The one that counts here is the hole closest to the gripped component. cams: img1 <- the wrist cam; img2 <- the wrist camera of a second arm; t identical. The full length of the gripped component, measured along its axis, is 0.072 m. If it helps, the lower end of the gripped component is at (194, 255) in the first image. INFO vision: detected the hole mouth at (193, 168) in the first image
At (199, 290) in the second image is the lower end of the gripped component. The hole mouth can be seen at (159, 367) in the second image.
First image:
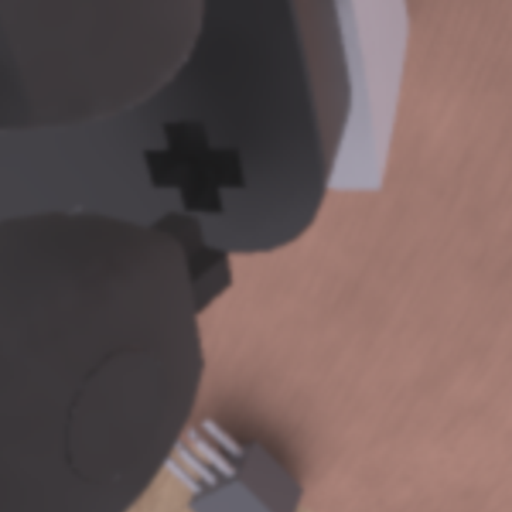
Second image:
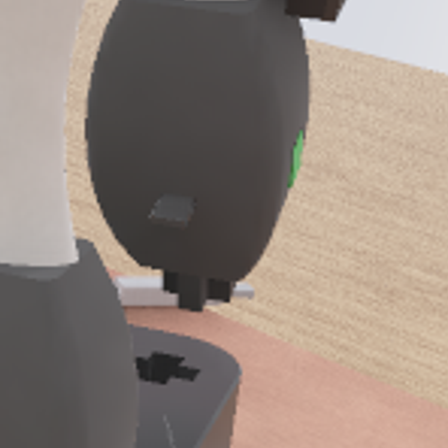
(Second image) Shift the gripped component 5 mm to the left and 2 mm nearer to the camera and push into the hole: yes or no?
No. Tilt the gripped component's back end 5.9 degrees to the right and 20.3 degrees further from the camera, pivoting on its tip. Then make that move, and slide it straight in.
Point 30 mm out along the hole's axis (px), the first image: (98, 324)
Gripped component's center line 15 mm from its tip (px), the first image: (101, 328)
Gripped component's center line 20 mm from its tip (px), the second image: (199, 175)
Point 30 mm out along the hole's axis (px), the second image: (181, 171)
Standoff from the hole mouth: 12 mm
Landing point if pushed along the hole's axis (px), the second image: (189, 366)
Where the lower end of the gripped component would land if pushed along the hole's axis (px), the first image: (224, 198)
